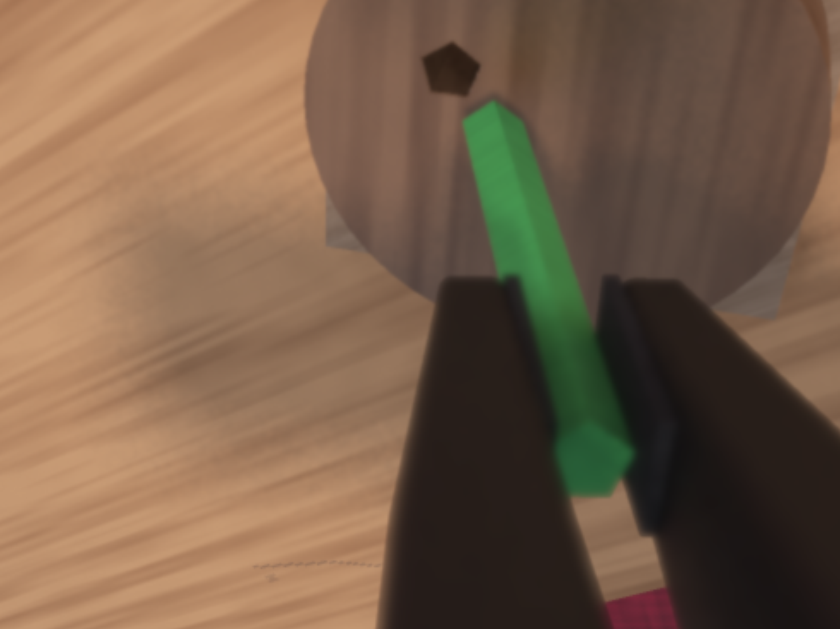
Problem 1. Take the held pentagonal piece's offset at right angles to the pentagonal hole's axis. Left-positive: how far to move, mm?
8 mm

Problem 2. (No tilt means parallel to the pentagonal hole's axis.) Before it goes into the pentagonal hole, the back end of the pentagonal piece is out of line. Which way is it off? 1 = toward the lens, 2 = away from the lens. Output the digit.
1

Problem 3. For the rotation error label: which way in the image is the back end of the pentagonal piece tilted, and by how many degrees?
Right, 12°

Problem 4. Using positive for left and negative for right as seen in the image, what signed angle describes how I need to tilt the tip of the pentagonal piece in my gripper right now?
-12°

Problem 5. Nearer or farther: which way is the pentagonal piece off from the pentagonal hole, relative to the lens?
Farther

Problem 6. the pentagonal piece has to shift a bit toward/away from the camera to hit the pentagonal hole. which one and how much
toward, 1 mm
